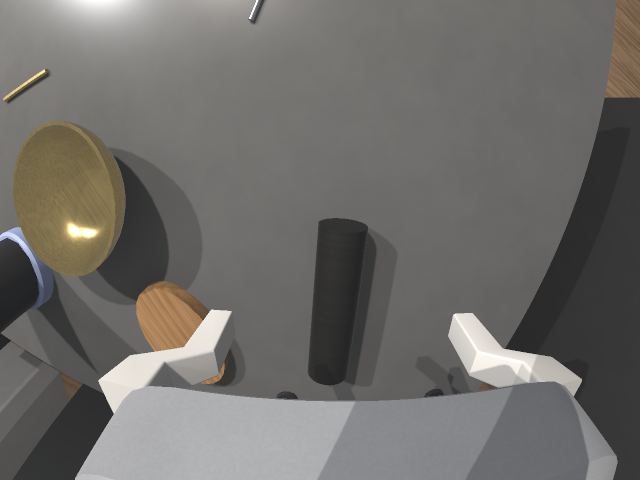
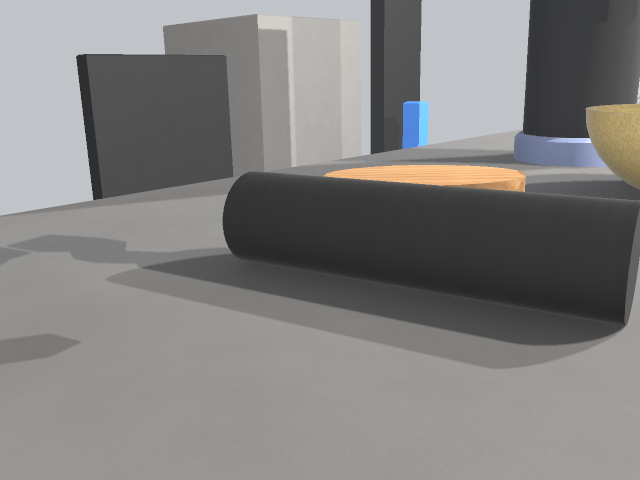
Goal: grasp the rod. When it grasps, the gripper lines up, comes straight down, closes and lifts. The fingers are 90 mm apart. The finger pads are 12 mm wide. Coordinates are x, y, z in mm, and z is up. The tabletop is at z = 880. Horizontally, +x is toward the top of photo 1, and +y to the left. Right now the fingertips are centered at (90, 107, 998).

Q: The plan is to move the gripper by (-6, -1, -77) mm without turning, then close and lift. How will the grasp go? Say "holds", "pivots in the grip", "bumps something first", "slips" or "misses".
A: misses
